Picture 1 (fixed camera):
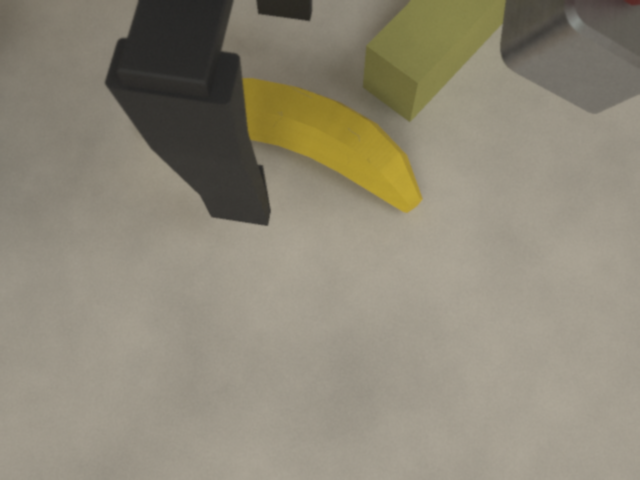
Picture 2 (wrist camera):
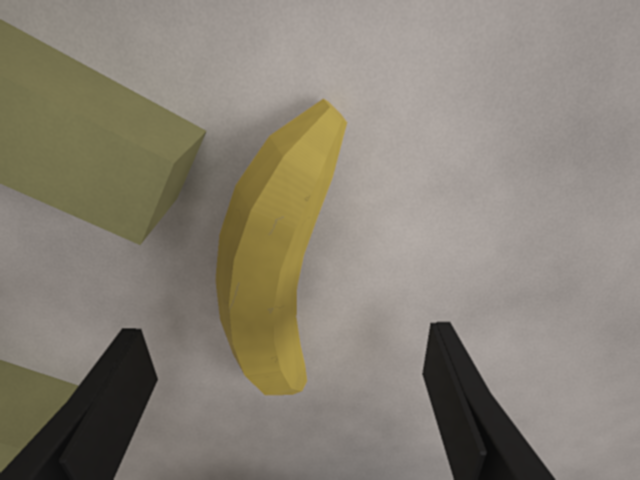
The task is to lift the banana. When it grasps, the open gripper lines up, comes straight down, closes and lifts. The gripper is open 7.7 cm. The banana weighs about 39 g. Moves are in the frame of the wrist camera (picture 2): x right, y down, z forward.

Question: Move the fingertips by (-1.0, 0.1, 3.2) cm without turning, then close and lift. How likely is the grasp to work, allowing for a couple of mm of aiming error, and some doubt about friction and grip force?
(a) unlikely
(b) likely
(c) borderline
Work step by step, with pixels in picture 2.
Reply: Open fingertips: (162, 331) and (374, 327)
Their height above the table: 0.9 cm
Way in: clear.
The fingers overlap it by 1.4 cm from their tips.
Width at the pads: 2.7 cm
Once gripped, the pads press on it head-on.
Weight: about 39 g
Center of mass: (269, 283), 2.2 cm horizontally from the middle of where it's gripped
The pads can hold that.
Answer: b

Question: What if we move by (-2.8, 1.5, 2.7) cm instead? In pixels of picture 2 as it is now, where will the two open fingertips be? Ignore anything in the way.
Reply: (104, 375) and (323, 371)
